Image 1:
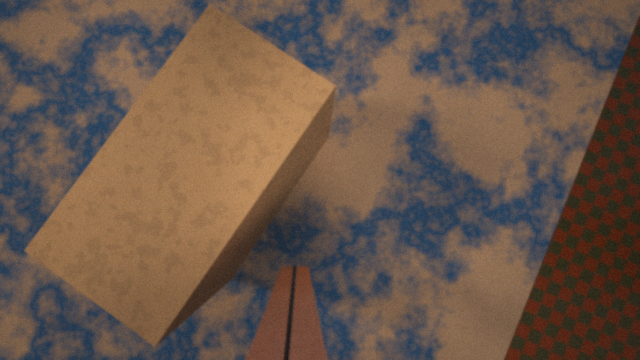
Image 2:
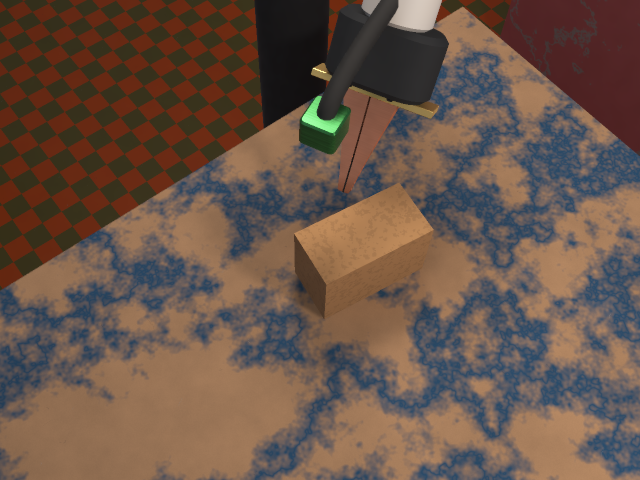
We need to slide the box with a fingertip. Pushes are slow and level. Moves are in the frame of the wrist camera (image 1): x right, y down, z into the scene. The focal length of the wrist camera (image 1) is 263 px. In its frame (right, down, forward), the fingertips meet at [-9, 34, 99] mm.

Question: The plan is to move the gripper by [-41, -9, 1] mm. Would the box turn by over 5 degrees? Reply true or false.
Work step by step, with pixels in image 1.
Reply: The push goes from [295, 271] to [187, 246].
In image 1, it goes mostly left.
The center of mass is at [223, 176]. Projected to the push's height, it's at [206, 172].
The push's line passes below the center of mass.
Pushing left, below the center of mass, turns it clockwise.
Answer: true

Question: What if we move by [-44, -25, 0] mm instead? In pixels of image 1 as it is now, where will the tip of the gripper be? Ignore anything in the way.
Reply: [177, 204]

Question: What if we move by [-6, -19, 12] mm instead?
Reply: [284, 215]
